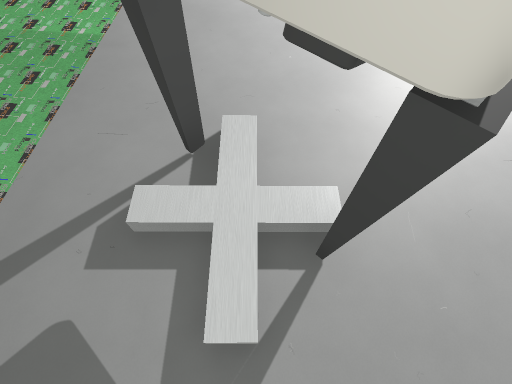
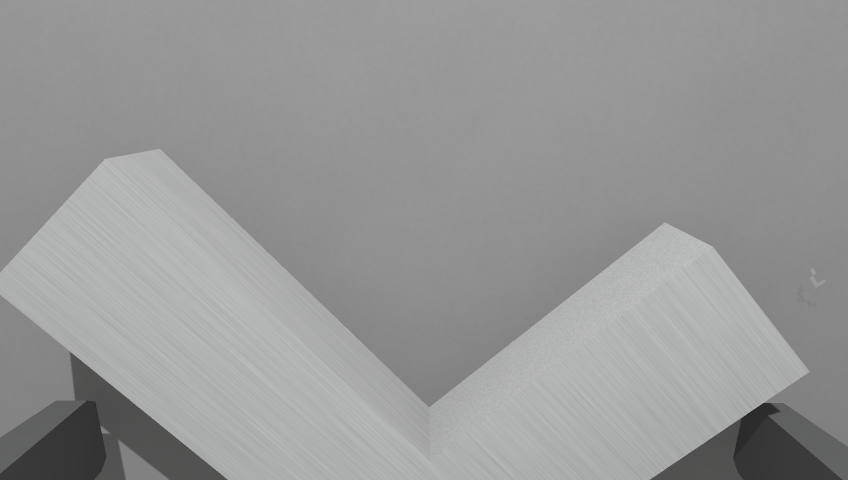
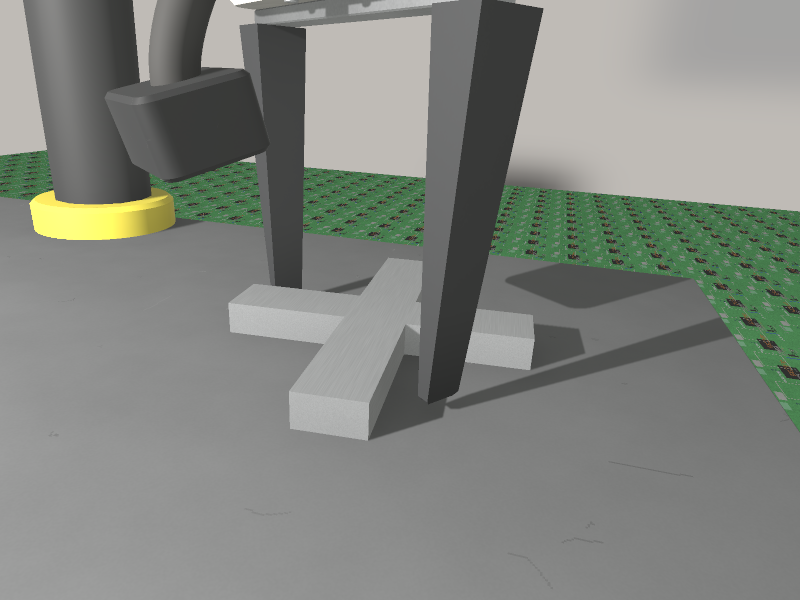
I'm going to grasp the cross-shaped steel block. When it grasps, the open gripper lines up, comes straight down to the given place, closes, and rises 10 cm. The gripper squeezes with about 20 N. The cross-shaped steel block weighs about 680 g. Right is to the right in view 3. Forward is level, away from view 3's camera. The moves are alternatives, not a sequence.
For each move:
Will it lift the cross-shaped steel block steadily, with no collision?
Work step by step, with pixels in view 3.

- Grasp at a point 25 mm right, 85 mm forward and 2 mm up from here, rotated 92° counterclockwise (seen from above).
Open fingertips: (322, 287) and (477, 256)
Their height above the table: 7 mm
Way in: clear.
The fingers overlap it by 6 mm from their tips.
They meet a corner or a slope.
That's too steep for friction to hold.
Answer: No

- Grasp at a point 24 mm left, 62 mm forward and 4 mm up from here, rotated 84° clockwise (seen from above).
Open fingertips: (212, 299) and (391, 259)
Their height above the table: 9 mm
Way in: clear.
The fingers overlap it by 5 mm from their tips.
They only catch its edge, so the first finger pushes it aside.
Answer: No
